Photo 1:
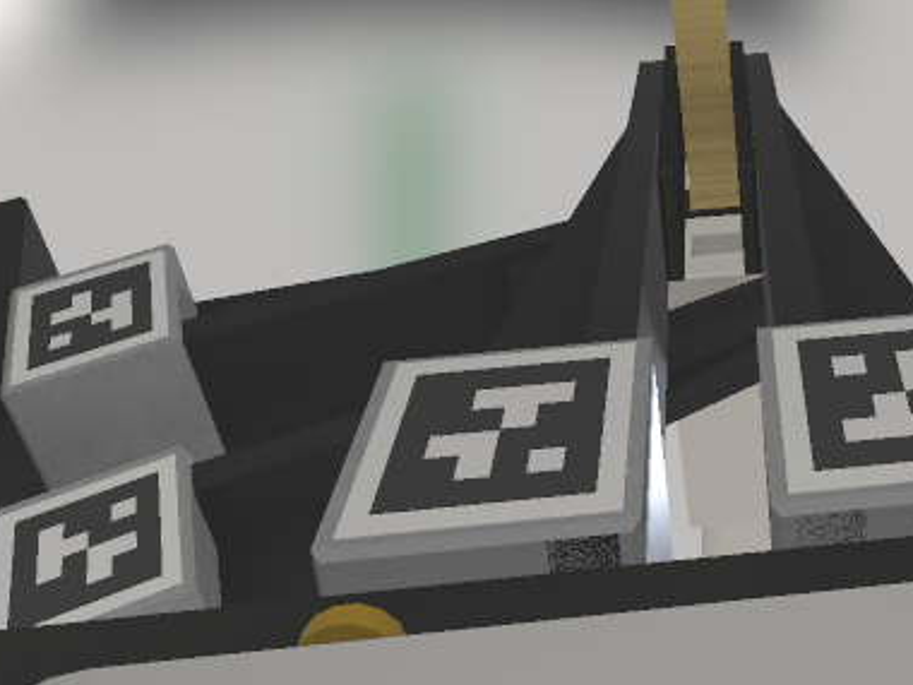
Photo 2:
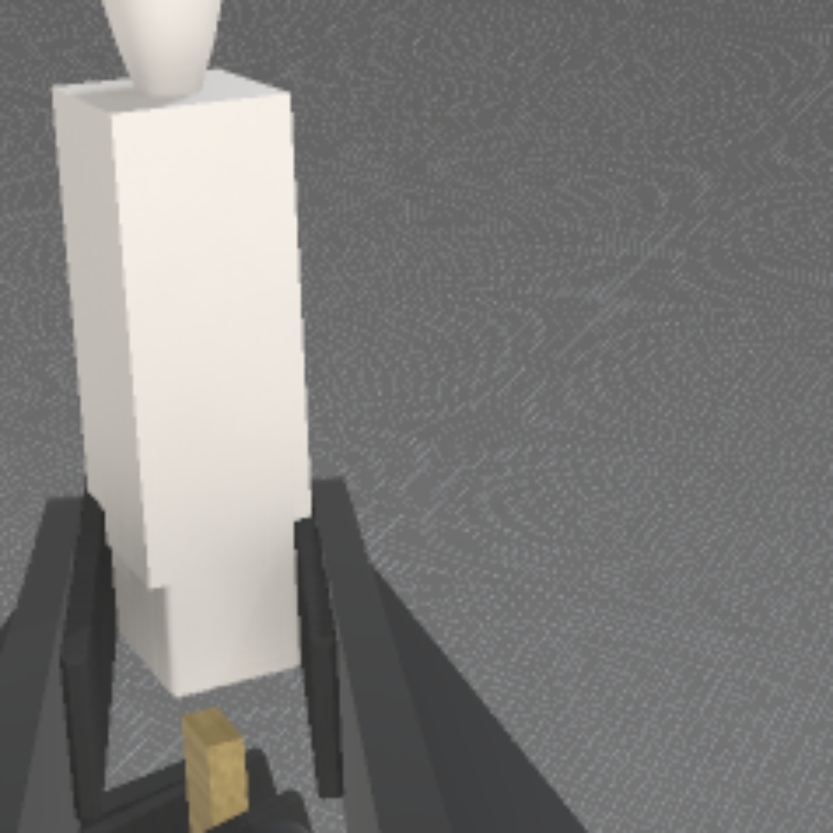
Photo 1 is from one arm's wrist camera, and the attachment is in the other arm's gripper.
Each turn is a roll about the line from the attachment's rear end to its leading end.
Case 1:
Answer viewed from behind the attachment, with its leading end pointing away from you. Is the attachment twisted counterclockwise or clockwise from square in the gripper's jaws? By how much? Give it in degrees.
21° counterclockwise
